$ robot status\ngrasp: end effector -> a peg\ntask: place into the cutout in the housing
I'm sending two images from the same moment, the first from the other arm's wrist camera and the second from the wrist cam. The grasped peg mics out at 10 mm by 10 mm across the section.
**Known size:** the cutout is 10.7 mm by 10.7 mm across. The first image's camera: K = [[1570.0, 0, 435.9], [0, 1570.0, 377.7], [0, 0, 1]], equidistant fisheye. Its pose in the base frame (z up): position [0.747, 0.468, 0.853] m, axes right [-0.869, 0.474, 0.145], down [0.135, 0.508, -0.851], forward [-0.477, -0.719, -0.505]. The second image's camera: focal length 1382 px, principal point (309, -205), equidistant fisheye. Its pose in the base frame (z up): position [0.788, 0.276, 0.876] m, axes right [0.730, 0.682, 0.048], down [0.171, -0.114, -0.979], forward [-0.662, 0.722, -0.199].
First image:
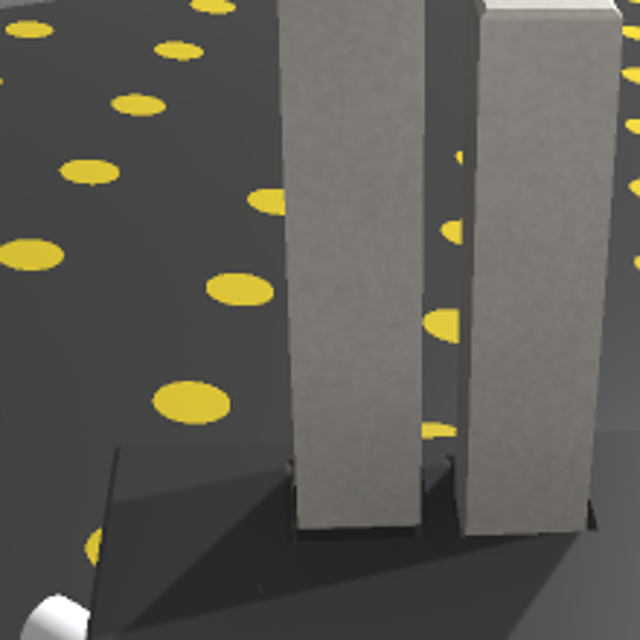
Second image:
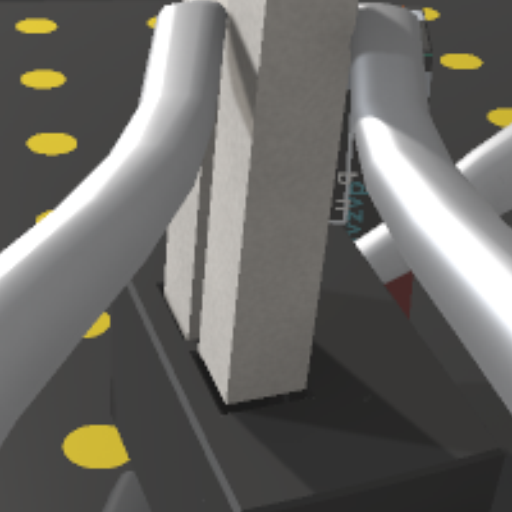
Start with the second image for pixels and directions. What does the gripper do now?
It's lined up and straight, so slide it straight in.

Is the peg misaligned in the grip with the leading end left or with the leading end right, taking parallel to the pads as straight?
left

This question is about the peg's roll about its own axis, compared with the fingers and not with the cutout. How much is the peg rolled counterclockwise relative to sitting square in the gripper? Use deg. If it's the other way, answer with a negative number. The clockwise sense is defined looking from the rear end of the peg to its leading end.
23.2
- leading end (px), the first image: (357, 495)
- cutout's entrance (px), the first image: (356, 497)
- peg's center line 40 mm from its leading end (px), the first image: (350, 40)
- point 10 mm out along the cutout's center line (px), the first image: (354, 396)
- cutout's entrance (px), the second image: (251, 374)
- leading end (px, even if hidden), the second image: (250, 372)
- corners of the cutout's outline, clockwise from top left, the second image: (194, 353), (276, 339), (309, 394), (224, 411)
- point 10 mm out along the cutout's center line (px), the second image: (257, 312)
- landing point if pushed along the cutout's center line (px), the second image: (250, 373)
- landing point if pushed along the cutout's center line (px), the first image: (357, 497)
